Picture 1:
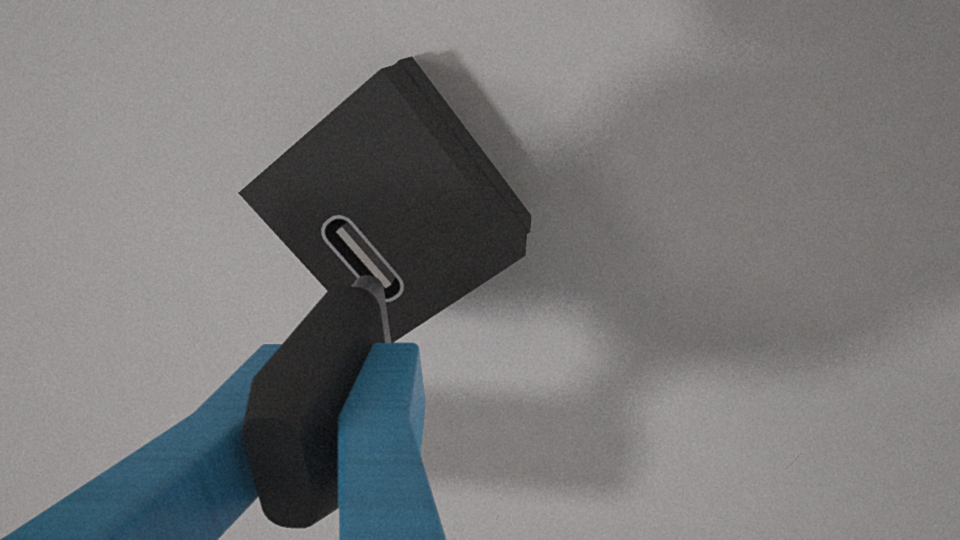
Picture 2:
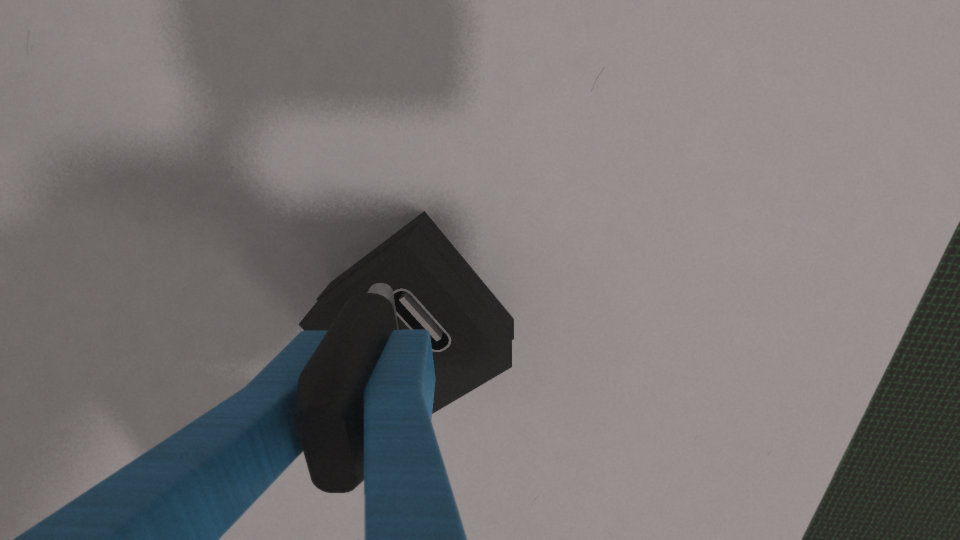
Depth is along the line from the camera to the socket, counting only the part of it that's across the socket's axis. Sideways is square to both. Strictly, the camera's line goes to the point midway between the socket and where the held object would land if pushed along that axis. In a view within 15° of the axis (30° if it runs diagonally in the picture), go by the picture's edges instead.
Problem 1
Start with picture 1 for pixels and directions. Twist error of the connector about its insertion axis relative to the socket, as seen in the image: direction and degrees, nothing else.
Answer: clockwise 34°
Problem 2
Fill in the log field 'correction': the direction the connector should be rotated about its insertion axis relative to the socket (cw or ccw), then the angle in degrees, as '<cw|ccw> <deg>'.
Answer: ccw 34
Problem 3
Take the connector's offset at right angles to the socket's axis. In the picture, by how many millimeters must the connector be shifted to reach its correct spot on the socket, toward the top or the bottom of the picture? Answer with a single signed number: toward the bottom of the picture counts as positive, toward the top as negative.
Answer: -7.4 mm
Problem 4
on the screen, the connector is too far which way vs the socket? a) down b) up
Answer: a
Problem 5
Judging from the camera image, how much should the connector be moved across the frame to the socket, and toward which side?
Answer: 5.4 mm toward the left
